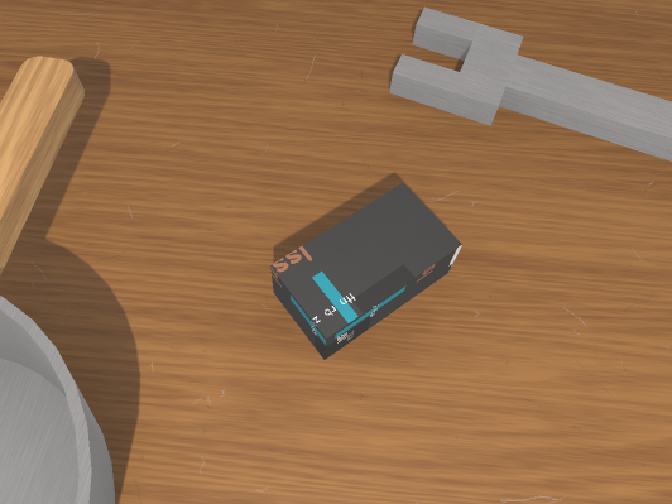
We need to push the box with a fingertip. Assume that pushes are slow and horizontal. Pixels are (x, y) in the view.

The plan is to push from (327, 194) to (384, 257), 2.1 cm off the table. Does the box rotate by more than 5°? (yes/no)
yes
